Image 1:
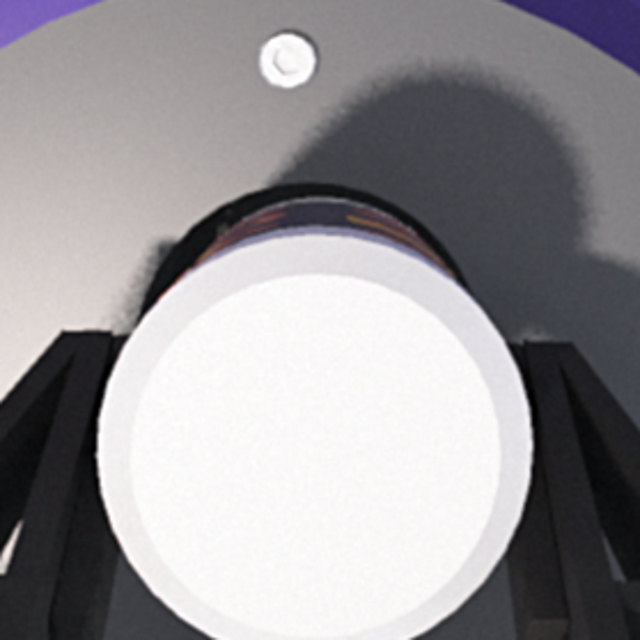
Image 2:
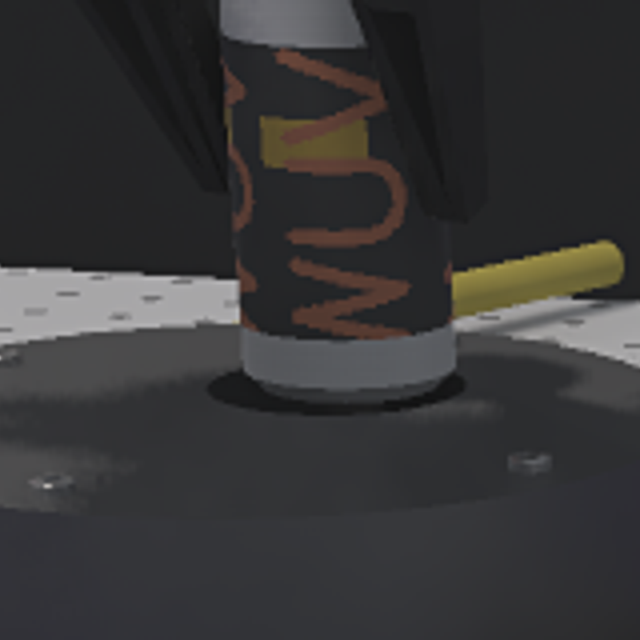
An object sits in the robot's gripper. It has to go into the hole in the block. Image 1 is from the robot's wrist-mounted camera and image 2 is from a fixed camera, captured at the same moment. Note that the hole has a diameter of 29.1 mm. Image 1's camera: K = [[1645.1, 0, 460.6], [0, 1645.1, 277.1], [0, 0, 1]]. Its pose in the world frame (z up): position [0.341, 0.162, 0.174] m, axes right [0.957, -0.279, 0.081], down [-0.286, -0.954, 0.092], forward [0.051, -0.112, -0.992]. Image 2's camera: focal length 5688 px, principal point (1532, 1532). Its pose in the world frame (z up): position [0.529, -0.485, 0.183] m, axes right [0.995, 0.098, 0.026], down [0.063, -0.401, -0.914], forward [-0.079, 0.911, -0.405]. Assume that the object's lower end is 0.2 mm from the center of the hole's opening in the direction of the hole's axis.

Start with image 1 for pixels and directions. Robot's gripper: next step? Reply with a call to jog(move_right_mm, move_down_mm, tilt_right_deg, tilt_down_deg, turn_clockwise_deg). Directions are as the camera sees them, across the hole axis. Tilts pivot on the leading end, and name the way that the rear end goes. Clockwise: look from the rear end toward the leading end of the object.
jog(-0.9, 1.5, 0, 0, 0)
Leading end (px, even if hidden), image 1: (320, 339)
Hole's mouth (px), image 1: (310, 356)
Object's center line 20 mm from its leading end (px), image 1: (319, 375)
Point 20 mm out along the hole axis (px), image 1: (307, 395)
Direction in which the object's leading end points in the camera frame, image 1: [-0.08, -0.09, 0.99]
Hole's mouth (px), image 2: (337, 386)
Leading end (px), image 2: (350, 383)
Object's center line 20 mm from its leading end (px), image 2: (340, 206)
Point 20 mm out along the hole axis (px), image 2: (326, 209)
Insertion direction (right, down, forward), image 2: [-0.03, 0.91, 0.41]
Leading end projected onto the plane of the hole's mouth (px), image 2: (351, 384)
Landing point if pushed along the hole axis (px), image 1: (320, 338)
